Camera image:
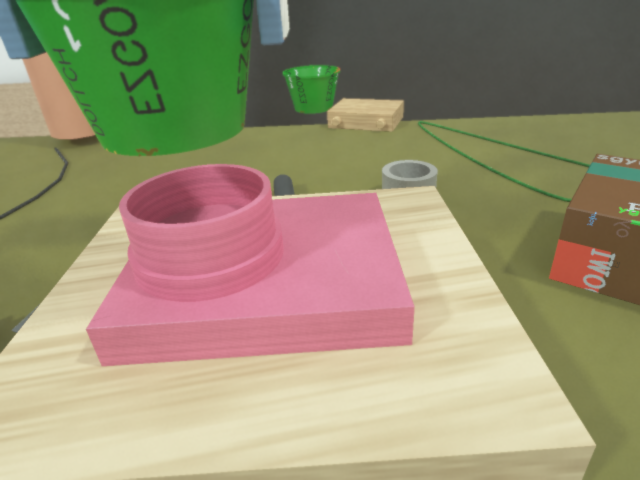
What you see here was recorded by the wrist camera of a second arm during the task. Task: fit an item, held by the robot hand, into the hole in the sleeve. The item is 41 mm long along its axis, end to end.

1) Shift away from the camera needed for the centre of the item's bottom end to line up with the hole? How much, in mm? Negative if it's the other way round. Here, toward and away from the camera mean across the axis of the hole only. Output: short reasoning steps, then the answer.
Leading end at (175, 131), hole at (196, 191)
Gap along the axis ≈ 22.0 mm
Pushed straight in, it lands at (190, 196)
Its miss has a component of 3.7 px toward the camera
Scale that way ≈ 1.18 px/mm
Offset = 3.7 / 1.18 = 3.1 mm
=> 3.1

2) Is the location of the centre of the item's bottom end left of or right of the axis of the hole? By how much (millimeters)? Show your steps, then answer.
Leading end at (175, 131), hole at (196, 191)
Gap along the axis ≈ 22.0 mm
Pushed straight in, it lands at (190, 196)
Its miss has a component of 7.6 px left
Scale that way ≈ 3.07 px/mm
Offset = 7.6 / 3.07 = 2.5 mm
=> left, 2.5 mm

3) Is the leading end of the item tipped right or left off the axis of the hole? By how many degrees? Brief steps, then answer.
Leading end at (175, 131)
30 mm back along its center line: (151, 24)
If it were straight, that would be at (151, 24)
The difference has a component of 0.0 px right
At about 3.83 px/mm, that's 0.0 / 3.83 = 0.0 mm
Its top leans asin(0.0 / 30) = 0° that way
=> 0°
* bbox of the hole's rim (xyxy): [126, 166, 263, 223]
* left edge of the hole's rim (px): (126, 204)
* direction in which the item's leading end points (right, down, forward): [0.05, 0.86, 0.51]
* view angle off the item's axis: 75°
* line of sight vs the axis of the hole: 67°
